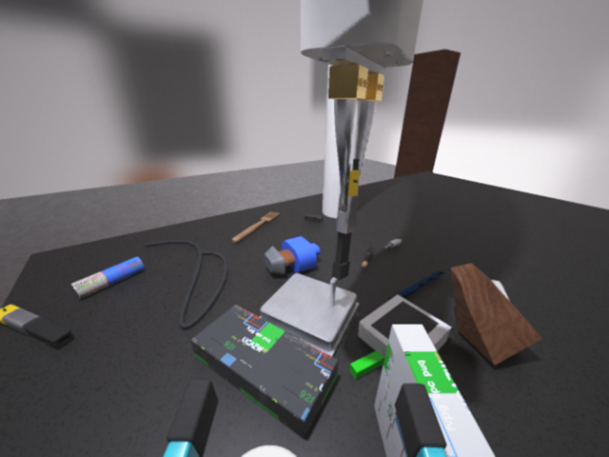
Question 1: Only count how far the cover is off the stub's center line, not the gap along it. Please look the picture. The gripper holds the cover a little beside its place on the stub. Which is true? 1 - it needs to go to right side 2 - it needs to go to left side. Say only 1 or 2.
2
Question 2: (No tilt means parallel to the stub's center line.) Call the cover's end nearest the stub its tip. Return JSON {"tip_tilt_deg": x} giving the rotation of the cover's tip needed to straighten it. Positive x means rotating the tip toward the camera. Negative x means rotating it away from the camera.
{"tip_tilt_deg": -7}
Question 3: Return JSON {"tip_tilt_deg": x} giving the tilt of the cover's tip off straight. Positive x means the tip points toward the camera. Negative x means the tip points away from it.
{"tip_tilt_deg": 7}
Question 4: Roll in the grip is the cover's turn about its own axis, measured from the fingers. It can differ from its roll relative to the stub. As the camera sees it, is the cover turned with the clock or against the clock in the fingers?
with
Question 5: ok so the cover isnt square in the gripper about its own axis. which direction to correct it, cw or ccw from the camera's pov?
ccw
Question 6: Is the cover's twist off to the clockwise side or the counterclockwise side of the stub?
clockwise
